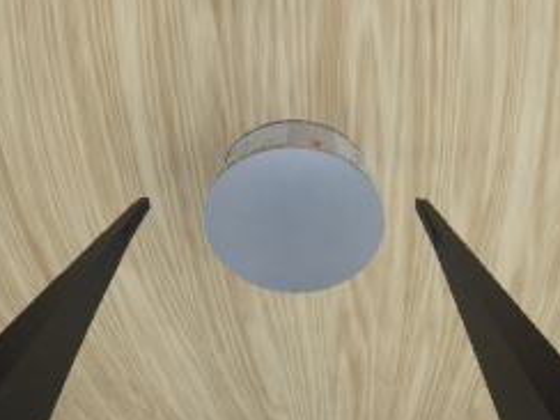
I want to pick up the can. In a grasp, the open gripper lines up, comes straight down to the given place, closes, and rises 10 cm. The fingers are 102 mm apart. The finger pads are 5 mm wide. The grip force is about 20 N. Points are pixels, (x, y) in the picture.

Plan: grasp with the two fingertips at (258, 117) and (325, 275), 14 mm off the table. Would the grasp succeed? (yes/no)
yes
